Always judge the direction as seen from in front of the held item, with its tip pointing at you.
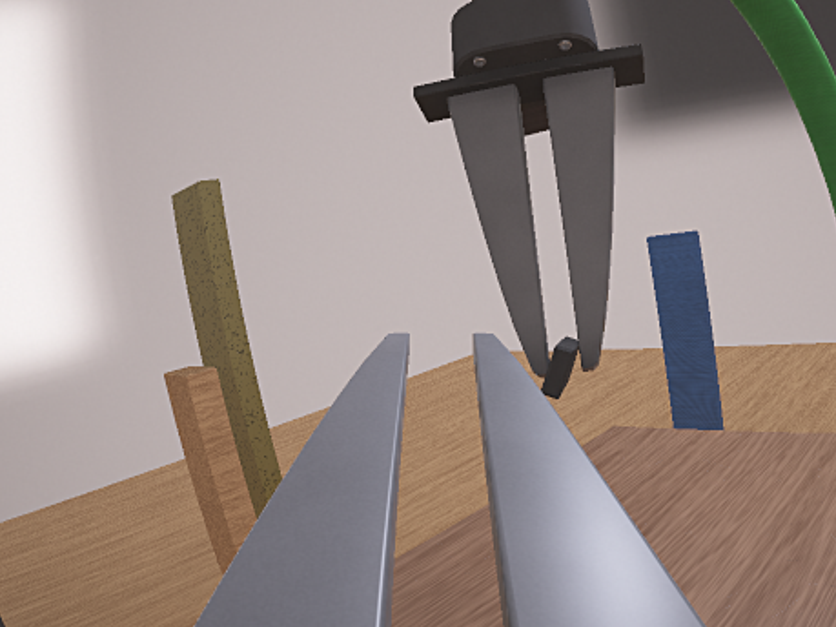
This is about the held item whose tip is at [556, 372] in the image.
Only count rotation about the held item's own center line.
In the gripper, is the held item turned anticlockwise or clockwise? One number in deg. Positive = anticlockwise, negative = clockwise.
-27
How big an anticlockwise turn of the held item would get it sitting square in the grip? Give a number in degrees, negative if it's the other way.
27
